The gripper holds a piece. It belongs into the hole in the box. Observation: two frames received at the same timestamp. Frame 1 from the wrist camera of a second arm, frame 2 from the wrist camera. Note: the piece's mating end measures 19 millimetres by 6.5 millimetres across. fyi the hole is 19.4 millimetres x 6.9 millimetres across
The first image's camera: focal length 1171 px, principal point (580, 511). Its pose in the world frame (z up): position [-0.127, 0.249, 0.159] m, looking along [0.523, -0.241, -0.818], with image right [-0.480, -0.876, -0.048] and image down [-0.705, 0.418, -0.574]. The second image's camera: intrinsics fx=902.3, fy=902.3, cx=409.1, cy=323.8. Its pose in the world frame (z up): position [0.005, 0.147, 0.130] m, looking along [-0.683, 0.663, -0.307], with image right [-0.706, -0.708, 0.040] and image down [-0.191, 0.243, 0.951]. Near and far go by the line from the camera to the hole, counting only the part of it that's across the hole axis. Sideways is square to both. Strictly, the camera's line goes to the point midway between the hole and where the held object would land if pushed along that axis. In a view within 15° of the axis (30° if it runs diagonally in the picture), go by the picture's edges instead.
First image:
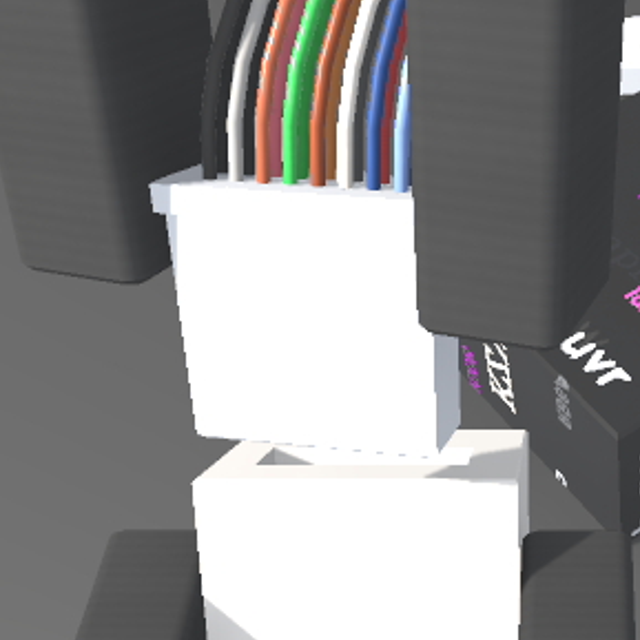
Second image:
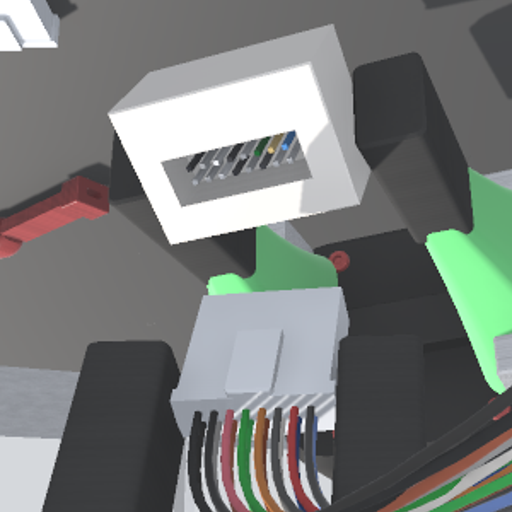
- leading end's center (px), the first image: (331, 432)
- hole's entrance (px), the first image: (367, 455)
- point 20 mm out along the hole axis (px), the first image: (356, 238)
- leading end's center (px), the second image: (277, 306)
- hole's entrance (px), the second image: (236, 169)
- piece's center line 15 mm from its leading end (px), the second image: (261, 389)
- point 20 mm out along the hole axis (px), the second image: (190, 244)
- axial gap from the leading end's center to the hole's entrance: 6 mm
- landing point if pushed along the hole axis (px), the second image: (287, 282)
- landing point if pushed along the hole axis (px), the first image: (336, 510)
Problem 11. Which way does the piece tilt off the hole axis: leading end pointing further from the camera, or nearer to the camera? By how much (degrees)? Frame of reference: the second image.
nearer, 7°
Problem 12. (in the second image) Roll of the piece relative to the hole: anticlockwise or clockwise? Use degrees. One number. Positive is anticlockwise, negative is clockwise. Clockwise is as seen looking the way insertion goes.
-10
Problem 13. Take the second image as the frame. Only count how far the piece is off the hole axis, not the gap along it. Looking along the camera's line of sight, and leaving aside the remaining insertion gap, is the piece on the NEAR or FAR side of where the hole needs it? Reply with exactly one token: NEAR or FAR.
FAR
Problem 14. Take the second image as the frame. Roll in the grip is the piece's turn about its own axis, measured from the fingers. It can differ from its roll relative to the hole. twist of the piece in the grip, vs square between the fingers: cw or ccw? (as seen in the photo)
ccw
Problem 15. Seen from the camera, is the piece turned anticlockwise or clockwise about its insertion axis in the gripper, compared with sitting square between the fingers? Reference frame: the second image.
Anticlockwise
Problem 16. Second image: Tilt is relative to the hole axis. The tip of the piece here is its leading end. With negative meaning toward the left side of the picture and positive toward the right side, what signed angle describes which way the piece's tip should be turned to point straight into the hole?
+9°
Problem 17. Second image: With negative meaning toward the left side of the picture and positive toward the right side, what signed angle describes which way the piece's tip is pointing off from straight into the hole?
-9°
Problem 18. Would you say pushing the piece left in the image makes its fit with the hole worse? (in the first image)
Yes
